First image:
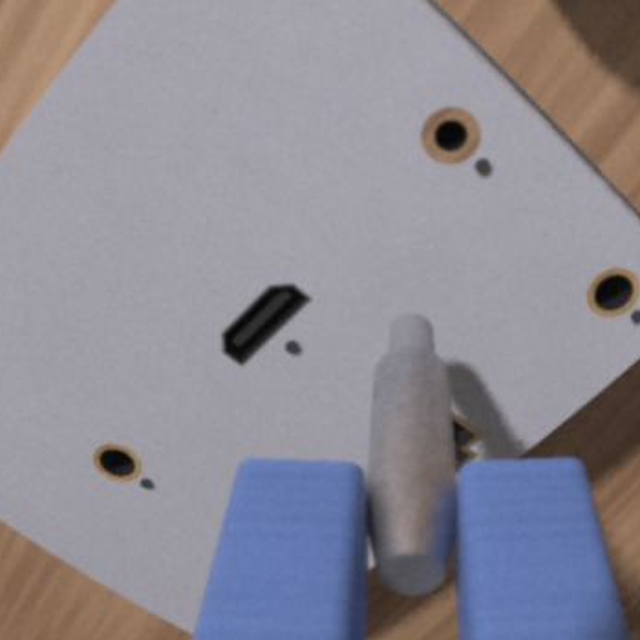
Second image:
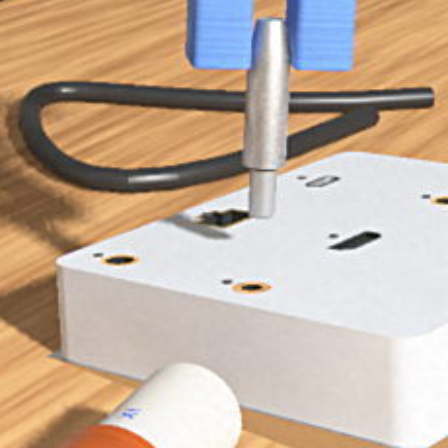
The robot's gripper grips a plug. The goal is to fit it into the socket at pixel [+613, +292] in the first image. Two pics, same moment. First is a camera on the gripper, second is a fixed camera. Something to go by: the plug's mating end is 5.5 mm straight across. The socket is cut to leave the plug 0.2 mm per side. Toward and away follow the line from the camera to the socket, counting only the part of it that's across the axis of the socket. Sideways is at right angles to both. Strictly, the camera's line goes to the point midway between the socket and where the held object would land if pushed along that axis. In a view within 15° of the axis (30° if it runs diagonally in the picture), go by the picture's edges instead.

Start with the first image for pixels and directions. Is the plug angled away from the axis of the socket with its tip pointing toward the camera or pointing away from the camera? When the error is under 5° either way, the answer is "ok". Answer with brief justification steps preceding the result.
If it were straight, the plug would be seen about 32° from end-on
It's seen about 31° from end-on
Its rear end leans 32 - 31 = 1° toward the camera, so its tip points away from the camera
=> ok

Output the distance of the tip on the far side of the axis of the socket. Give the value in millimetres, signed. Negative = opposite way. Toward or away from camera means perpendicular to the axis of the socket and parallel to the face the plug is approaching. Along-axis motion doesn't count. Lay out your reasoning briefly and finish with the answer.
The first image: tip at (411, 328), socket at (613, 292)
The second image: tip at (261, 216), socket at (119, 260)
Let g be the gap along the axis, d the offset away from the first image's camera, and s the offset to the right in the first image
s ≈ -26.7 mm
In the first image it looks -9.7 mm out along the axis: 0.57 g + 0.8 d + 0.17 s = -9.7
In the second image it looks 7.4 mm out along the axis: 0.96 g + 0.26 d - 0.13 s = 7.4
Solving: g = 7.2 mm, d = -11.6 mm
=> -11.6
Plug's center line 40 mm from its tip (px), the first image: (411, 569)
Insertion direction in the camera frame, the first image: [-0.08, -0.37, 0.92]
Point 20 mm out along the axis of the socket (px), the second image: (114, 165)
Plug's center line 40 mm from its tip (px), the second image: (271, 22)
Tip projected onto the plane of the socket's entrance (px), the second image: (262, 251)
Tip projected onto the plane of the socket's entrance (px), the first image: (406, 300)
